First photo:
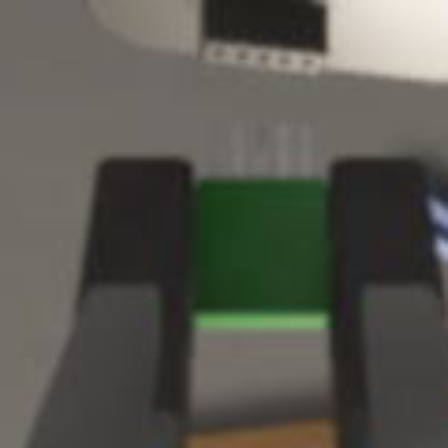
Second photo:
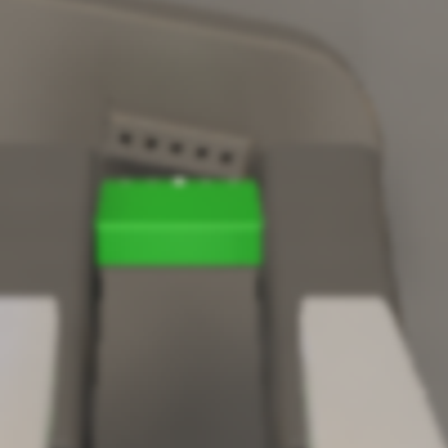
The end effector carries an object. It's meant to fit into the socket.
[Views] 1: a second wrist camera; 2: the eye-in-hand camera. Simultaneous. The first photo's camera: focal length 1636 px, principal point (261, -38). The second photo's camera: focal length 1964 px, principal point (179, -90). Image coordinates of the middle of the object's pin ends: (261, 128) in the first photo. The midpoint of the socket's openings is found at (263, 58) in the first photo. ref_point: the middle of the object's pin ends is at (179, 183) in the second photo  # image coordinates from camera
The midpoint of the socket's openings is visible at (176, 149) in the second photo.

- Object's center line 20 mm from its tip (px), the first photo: (261, 294)
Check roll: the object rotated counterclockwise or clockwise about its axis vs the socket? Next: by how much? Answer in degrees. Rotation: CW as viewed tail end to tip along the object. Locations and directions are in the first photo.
Counterclockwise, 11°
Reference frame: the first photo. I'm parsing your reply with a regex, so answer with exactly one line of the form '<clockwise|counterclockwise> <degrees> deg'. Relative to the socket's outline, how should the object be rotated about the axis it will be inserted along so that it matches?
clockwise 11 deg
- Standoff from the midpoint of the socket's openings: 10.1 mm
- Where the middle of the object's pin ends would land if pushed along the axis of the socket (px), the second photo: (179, 161)
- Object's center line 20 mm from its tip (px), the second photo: (179, 236)
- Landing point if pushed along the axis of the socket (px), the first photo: (261, 52)
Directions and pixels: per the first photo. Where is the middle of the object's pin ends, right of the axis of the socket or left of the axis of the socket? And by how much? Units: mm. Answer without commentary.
Left, 0.3 mm
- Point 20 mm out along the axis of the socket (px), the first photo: (263, 212)
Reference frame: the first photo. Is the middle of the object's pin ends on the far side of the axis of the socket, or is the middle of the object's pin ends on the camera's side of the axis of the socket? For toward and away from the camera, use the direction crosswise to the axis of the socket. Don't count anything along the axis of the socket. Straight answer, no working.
Camera's side
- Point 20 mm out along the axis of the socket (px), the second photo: (176, 194)
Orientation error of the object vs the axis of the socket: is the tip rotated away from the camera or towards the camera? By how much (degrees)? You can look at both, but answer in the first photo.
0°
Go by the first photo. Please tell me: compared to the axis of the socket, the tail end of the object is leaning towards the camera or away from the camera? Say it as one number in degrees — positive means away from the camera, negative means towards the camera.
0
